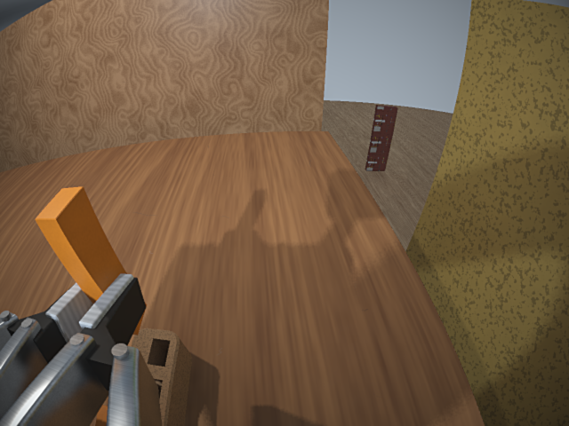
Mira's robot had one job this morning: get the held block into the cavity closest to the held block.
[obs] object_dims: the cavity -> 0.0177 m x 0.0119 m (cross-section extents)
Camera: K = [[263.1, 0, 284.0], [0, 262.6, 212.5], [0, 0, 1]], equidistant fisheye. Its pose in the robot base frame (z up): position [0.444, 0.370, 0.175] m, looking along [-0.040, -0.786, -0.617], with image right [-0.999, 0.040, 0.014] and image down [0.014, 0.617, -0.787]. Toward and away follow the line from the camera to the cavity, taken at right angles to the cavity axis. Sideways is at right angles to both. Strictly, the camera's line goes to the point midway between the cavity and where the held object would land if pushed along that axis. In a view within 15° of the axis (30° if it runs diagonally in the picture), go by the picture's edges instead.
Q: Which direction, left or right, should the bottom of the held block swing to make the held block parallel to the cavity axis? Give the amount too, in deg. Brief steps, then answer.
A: Bottom at (132, 318)
50 mm back along its center line: (79, 240)
If it were straight, that would be at (79, 240)
The difference has a component of 0.1 px left
At about 2.73 px/mm, that's 0.1 / 2.73 = 0.0 mm
Its upper end leans asin(0.0 / 50) = 0° that way
So: 0 deg
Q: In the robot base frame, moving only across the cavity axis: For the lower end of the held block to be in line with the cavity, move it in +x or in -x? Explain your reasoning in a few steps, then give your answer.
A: Move right ≈ -1.4 mm, along [-0.61, -0.79, 0.00]
Move away from the camera ≈ 3.8 mm, along [0.79, -0.61, 0.00]
x: -1.4 × -0.61 + 3.8 × 0.79 = 3.9 mm
So: +x
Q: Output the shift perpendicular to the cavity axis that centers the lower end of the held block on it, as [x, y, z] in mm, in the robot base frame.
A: [3.9, -1.2, 0.0]
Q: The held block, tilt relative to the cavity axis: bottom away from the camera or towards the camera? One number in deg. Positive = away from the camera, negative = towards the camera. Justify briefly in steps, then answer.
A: If it were straight, the held block would be seen about 40° from end-on
It's seen about 40° from end-on
Its upper end leans 40 - 40 = 0°
So: 0
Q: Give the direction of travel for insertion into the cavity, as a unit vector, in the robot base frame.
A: [0.00, 0.00, -1.00]
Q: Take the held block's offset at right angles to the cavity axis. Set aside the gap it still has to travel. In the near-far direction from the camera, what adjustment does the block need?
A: Move it farther from the camera.
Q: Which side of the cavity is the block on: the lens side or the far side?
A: the lens side
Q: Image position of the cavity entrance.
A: (158, 352)
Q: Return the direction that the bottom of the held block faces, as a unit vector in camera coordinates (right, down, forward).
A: [-0.01, 0.79, 0.62]
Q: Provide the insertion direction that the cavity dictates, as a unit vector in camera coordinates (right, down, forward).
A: [-0.01, 0.79, 0.62]
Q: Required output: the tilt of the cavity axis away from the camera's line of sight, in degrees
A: 31 deg
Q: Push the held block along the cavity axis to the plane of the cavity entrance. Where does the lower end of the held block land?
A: (164, 354)
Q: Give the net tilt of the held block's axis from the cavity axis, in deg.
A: 0 deg
